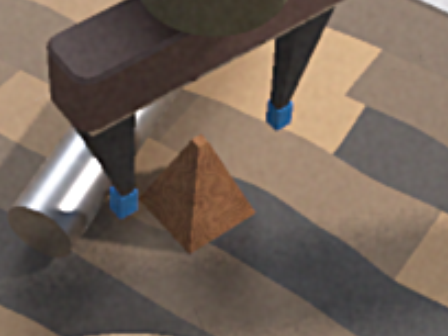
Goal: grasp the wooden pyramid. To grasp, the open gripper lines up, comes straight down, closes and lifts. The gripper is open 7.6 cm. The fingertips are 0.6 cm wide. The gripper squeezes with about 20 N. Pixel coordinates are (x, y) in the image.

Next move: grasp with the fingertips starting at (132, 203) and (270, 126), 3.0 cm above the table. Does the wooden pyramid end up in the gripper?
Yes
